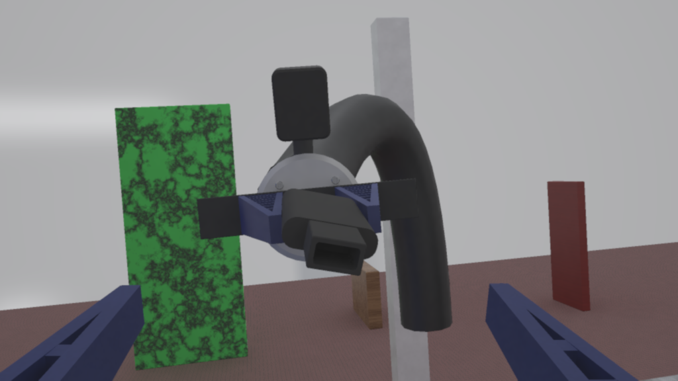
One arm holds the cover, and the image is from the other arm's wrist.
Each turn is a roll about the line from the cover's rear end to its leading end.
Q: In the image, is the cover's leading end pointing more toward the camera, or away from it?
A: toward
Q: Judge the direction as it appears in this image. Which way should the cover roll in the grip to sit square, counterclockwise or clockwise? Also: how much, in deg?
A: counterclockwise, 15.8 degrees
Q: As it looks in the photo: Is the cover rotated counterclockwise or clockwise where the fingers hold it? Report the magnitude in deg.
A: clockwise, 15.8 degrees
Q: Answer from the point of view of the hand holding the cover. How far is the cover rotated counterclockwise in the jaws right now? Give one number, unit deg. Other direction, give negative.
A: 15.8
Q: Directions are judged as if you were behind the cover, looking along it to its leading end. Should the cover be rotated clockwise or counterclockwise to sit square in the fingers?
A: clockwise
